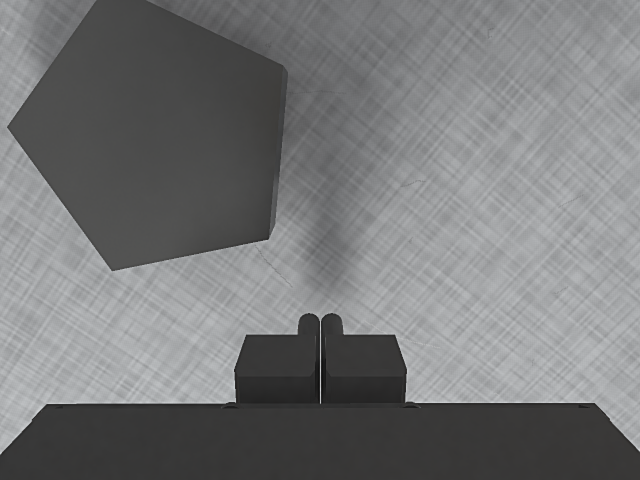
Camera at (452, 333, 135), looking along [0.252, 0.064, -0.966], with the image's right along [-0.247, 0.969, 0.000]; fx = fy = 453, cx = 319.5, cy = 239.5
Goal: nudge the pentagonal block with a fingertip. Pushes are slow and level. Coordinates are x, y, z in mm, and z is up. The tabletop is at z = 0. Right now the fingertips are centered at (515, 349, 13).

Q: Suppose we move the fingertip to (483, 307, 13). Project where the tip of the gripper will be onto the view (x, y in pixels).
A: (199, 208)

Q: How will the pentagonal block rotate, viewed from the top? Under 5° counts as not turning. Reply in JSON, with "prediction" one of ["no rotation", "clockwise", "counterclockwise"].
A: {"prediction": "no rotation"}
